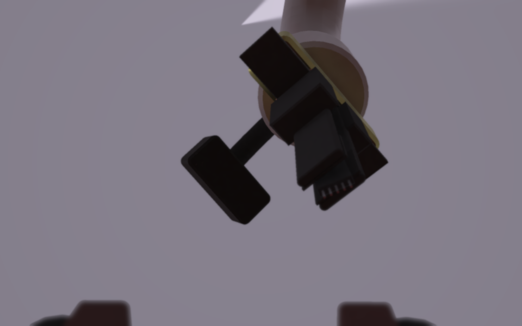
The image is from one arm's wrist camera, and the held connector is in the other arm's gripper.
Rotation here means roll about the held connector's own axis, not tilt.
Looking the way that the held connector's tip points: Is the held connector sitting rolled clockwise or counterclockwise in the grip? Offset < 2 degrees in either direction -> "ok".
counterclockwise
